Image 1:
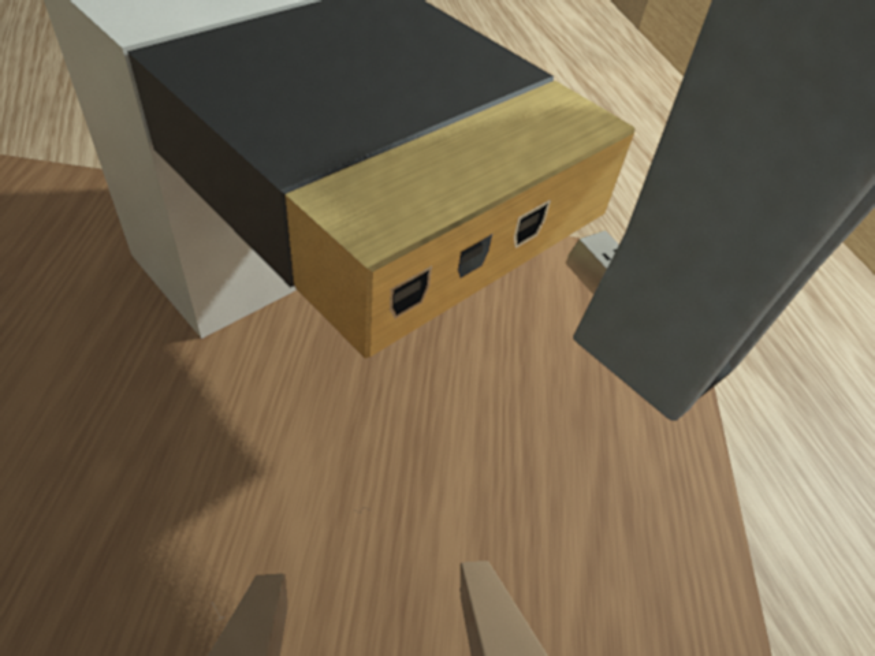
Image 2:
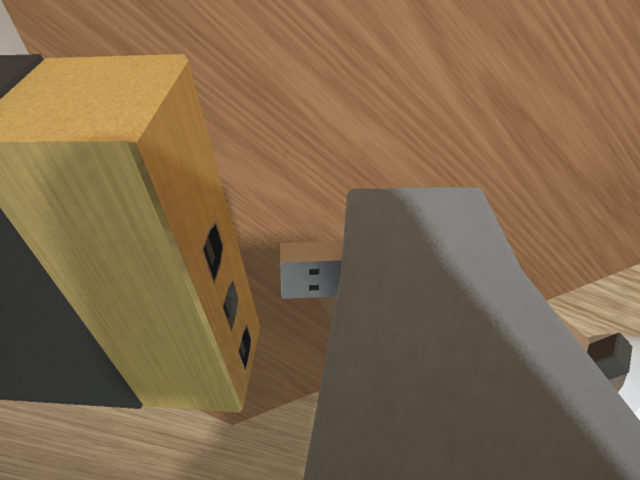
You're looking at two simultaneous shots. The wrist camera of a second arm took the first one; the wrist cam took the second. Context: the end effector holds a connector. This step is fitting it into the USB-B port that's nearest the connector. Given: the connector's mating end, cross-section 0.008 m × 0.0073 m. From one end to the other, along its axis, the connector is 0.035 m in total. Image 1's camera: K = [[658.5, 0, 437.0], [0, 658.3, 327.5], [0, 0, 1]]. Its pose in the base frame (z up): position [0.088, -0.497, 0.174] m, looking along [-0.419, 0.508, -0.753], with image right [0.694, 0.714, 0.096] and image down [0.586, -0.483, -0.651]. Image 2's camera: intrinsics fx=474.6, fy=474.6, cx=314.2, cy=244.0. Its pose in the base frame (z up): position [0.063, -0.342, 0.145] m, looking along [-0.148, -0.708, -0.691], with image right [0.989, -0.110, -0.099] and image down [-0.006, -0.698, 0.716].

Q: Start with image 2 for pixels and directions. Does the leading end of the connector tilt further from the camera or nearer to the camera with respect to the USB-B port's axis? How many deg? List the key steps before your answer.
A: If it were straight, the connector would be seen about 79° from end-on
It's seen about 90° from end-on
Its back end leans 90 - 79 = 11° further from the camera, so its leading end points nearer to the camera
Answer: nearer, 11°
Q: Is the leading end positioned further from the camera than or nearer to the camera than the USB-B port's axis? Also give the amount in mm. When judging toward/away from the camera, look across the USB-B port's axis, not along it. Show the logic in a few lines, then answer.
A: Image 2: leading end at (280, 267), USB-B port at (214, 250)
Image 1: leading end at (582, 246), USB-B port at (530, 225)
Let g be the gap along the axis, d the offset away from image 2's camera, and s the offset downward in image 2
s ≈ 2.9 mm
In image 2 it looks 11.6 mm out along the axis: 0.95 g + 0.32 d - 0.01 s = 11.6
In image 1 it looks -2.6 mm across the axis (down is positive): 1.0 d - 0.07 s = -2.6
Solving: g = 13.0 mm, d = -2.4 mm
Answer: nearer, 2.4 mm
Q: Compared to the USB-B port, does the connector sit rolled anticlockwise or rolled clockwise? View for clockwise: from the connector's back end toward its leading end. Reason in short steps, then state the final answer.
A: Across its leading end, its midline runs from (279, 249) to (281, 285)
Matched to the USB-B port, that would run from (279, 252) to (281, 282)
So it's rolled about 10° clockwise
Answer: clockwise
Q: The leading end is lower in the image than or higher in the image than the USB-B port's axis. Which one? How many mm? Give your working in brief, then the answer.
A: Leading end at (280, 267), USB-B port at (214, 250)
Gap along the axis ≈ 13.1 mm
Pushed straight in, it lands at (209, 265)
Its miss has a component of 15.9 px toward the bottom of the picture
Scale that way ≈ 5.47 px/mm
Offset = 15.9 / 5.47 = 2.9 mm
Answer: lower, 2.9 mm
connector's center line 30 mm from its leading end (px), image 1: (690, 364)
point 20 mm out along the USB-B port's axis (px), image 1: (605, 280)
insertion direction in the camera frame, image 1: [-0.67, -0.60, 0.44]
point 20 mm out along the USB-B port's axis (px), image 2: (321, 252)
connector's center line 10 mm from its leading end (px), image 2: (336, 265)
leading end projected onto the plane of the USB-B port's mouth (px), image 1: (533, 211)
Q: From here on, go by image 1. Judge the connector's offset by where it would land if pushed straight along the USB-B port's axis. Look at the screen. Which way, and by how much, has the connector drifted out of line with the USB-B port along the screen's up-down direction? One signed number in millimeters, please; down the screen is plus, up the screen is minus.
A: -2.6 mm
